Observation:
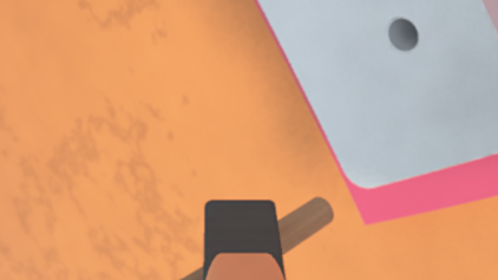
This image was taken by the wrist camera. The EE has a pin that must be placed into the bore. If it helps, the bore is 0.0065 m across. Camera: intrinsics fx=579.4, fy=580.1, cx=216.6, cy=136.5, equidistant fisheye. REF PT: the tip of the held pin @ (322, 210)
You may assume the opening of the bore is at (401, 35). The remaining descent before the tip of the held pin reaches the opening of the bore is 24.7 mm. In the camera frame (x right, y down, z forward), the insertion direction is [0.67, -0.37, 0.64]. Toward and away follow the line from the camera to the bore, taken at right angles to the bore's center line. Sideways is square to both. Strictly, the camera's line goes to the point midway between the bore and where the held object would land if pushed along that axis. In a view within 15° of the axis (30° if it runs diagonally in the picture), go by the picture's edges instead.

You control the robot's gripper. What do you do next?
Swing the pin's tail end 5° down in the image and 4° closer to the camera, pivoting on its tip. Move the pin 17.2 mm up in the image and 19.9 mm closer to the camera. Then push it straight in.
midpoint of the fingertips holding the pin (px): (238, 252)
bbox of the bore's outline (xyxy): [387, 19, 417, 52]
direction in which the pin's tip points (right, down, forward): [0.75, -0.34, 0.57]
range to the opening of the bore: 11.2 cm
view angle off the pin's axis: 49°
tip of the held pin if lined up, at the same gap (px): (334, 73)
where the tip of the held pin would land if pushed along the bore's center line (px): (386, 155)
